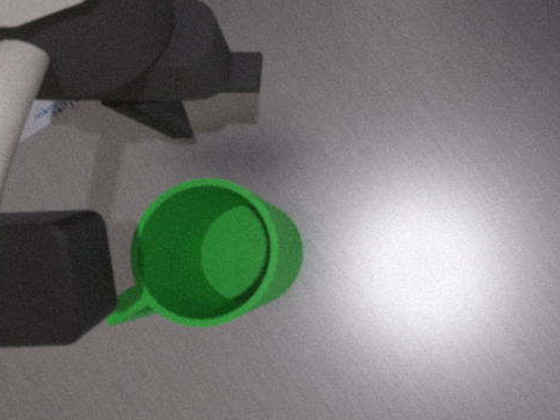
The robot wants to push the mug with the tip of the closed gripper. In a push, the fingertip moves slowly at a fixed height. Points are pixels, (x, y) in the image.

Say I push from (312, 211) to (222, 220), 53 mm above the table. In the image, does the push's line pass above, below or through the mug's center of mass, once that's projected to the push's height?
Above it

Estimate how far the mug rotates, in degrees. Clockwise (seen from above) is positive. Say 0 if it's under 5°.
-31
